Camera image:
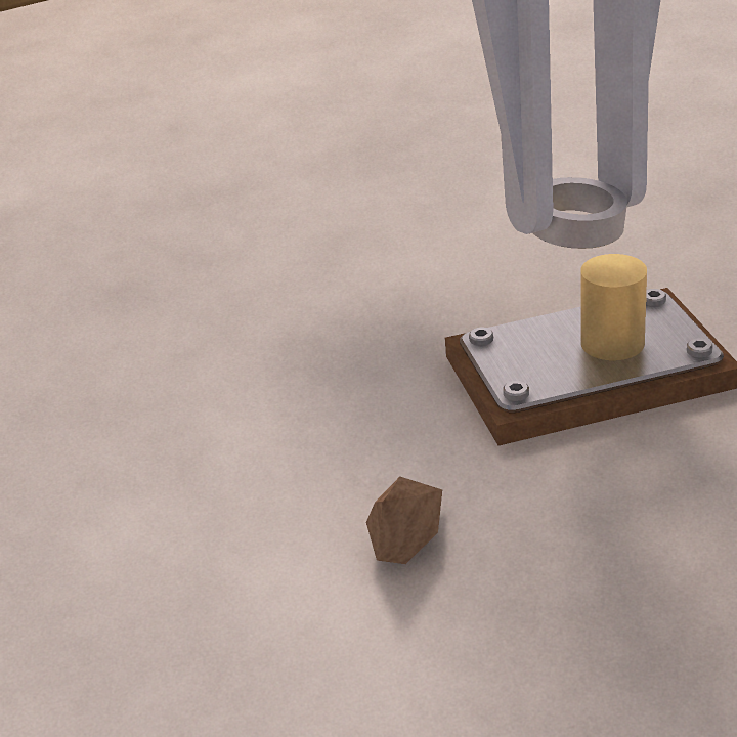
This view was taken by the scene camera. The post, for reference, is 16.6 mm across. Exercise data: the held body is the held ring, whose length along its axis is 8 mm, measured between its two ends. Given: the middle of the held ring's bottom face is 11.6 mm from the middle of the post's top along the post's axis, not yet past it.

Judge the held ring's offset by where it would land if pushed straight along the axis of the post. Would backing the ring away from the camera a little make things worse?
Yes
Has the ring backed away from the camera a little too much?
Yes
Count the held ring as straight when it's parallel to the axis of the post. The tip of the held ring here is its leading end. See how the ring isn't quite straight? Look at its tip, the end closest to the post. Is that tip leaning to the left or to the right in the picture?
Left
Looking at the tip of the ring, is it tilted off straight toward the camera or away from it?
Toward
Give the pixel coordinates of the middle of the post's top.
(613, 270)
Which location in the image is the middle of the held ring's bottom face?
(575, 226)
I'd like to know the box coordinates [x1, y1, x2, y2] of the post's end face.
[580, 253, 647, 286]
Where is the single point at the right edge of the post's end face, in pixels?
(647, 269)
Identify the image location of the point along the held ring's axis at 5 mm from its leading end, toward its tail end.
(576, 208)
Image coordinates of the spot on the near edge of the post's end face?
(614, 286)
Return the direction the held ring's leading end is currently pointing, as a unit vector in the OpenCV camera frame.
[0.00, 0.83, 0.55]
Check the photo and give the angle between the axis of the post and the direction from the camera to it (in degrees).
60
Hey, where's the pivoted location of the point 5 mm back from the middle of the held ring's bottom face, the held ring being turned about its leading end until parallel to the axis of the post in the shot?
(574, 208)
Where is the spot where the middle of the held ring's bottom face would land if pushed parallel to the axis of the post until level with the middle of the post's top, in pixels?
(575, 266)
